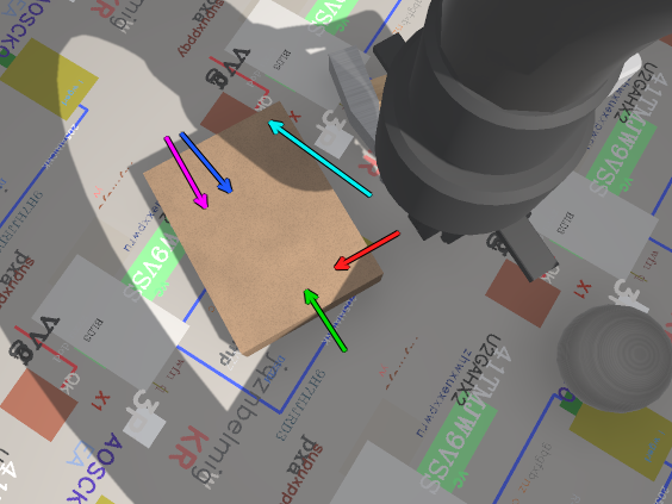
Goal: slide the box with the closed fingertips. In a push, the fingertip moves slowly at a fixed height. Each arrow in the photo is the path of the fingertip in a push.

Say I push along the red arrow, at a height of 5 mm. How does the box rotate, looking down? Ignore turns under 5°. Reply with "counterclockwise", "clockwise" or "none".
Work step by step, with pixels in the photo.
The push goes from [397, 233] to [336, 267].
In the photo, it goes mostly left.
The center of mass is at [263, 228].
The push's line passes below the center of mass.
Pushing left, below the center of mass, turns it clockwise.
Answer: clockwise
